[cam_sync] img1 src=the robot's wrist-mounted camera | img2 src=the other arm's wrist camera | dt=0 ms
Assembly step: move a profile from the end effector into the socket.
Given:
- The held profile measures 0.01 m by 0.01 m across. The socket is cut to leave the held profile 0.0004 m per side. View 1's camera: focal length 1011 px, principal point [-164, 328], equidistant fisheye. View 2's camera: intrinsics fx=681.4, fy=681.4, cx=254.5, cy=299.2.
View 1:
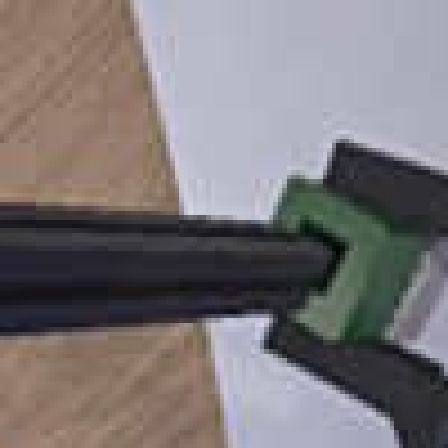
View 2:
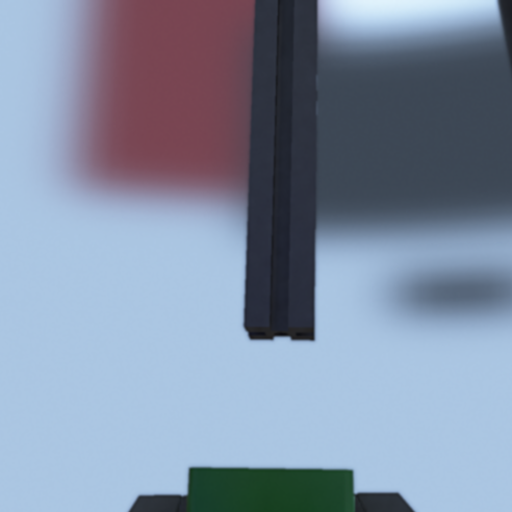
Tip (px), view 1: [293, 266]
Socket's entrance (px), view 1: [313, 256]
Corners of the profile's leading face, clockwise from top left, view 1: [282, 222], [333, 255], [304, 311], [255, 278]
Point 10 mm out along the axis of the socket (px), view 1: [286, 254]
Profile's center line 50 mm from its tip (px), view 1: [115, 266]
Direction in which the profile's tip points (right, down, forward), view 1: [0.77, -0.05, 0.64]
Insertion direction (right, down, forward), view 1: [0.81, -0.02, 0.58]
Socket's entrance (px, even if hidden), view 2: [272, 474]
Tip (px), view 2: [280, 334]
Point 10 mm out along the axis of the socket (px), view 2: [273, 406]
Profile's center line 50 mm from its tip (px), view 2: [287, 36]
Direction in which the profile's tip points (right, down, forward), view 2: [-0.03, 0.97, -0.25]
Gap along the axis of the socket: 19.5 mm
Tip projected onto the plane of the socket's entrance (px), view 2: [279, 470]
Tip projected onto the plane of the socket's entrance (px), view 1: [346, 269]

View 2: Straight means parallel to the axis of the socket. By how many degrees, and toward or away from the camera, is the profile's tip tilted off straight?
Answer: 4.4 degrees, away from the camera.

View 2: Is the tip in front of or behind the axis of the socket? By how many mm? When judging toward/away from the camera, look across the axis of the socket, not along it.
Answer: In front, 6.8 mm

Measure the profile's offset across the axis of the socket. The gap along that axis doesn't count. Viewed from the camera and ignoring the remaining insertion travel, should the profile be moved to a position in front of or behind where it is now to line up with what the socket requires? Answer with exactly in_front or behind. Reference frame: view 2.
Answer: behind

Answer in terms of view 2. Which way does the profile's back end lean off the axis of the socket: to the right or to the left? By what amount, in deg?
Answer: Right, 0.8°

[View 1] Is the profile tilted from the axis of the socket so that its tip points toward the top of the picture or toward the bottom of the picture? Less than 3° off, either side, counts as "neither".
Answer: neither

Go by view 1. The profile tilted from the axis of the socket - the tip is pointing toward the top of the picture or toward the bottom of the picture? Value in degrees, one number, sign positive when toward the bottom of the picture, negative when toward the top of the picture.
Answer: -1.0

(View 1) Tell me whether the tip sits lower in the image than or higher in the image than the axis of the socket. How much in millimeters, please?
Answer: Lower, 1.8 mm

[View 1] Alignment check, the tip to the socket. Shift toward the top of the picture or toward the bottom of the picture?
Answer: Up
